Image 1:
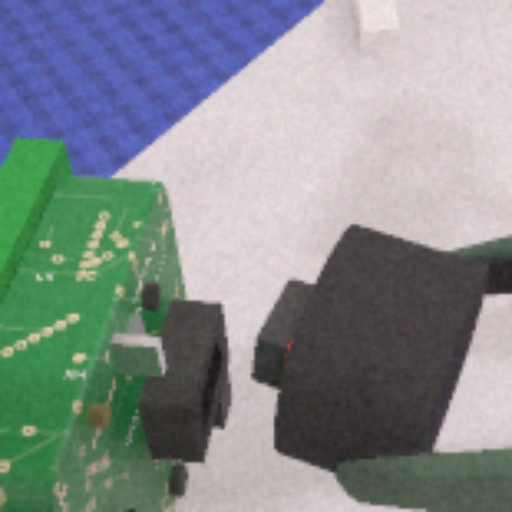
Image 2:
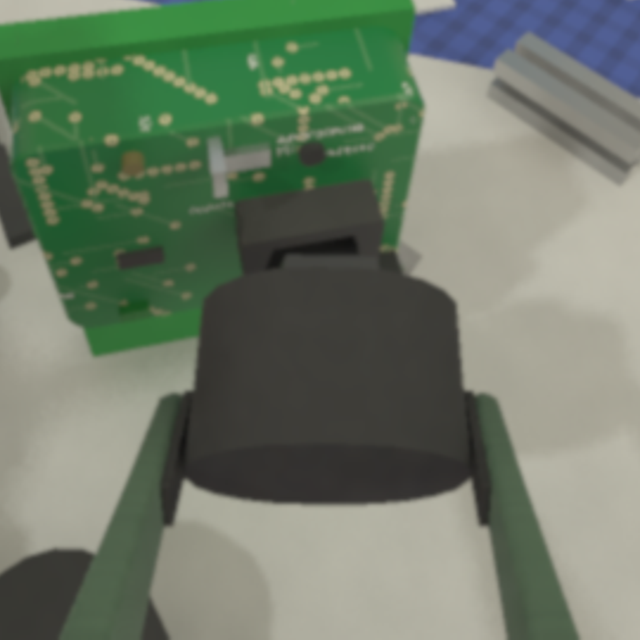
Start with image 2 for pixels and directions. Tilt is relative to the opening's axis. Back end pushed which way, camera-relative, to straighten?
Toward the camera.

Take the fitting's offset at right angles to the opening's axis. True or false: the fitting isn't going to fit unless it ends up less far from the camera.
False

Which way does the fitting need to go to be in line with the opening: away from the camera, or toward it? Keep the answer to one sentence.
It needs to go away from the camera.

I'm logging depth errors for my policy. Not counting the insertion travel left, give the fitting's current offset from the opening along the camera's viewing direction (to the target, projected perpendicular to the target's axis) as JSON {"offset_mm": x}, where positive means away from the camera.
{"offset_mm": -17.8}

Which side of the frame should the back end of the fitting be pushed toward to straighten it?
Right

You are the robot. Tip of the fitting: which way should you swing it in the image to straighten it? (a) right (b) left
b

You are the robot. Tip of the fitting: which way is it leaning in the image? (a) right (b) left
a

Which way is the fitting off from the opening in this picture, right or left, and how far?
Right, 2.5 mm

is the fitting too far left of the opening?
no

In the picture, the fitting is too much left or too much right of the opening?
Too much right
